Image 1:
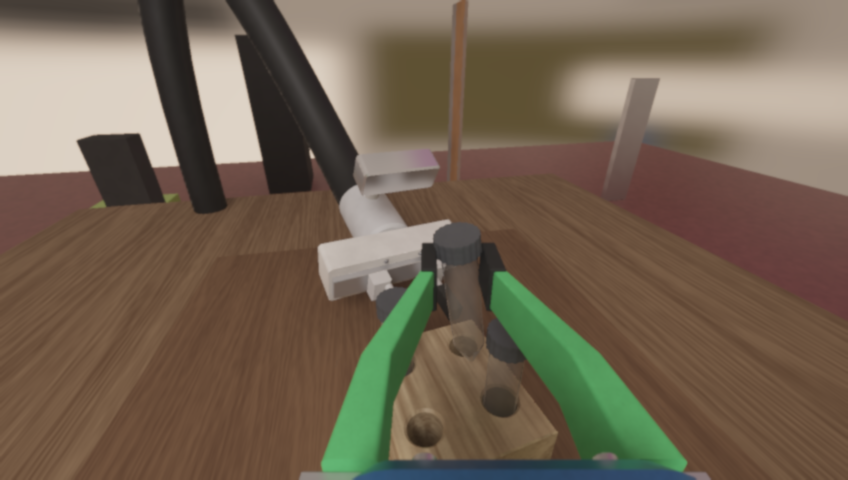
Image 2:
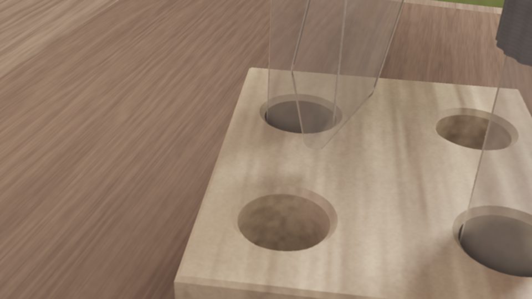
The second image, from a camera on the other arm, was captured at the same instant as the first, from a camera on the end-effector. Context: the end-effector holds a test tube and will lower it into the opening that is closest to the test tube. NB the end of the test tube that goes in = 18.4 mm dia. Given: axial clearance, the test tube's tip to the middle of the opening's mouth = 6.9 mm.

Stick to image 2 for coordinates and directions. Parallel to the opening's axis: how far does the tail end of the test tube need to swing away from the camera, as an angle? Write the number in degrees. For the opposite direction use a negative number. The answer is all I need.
-1

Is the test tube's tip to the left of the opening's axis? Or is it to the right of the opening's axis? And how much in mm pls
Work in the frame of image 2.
right, 5.3 mm

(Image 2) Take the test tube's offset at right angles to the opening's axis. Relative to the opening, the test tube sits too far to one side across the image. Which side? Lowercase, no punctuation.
right

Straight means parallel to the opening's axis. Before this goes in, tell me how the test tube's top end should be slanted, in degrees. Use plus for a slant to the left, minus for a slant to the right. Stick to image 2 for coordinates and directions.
+10°

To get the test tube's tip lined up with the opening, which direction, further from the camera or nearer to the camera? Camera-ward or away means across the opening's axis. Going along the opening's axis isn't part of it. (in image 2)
nearer

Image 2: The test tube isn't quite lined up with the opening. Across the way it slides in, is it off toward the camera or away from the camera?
away
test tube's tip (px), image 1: x=470, y=358
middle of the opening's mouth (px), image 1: x=463, y=344
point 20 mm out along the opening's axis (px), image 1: x=465, y=321
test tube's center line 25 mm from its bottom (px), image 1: x=467, y=331
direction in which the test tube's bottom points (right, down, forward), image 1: [0.15, 0.83, 0.53]
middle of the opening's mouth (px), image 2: x=284, y=215
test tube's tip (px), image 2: x=313, y=144
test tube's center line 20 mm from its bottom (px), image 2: x=336, y=64
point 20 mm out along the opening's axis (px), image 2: x=289, y=133
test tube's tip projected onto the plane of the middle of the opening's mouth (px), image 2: x=311, y=169
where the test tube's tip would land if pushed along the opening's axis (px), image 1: x=470, y=366

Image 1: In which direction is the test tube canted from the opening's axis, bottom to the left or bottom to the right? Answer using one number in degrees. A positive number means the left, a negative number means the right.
-8

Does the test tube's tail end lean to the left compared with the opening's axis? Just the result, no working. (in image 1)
yes
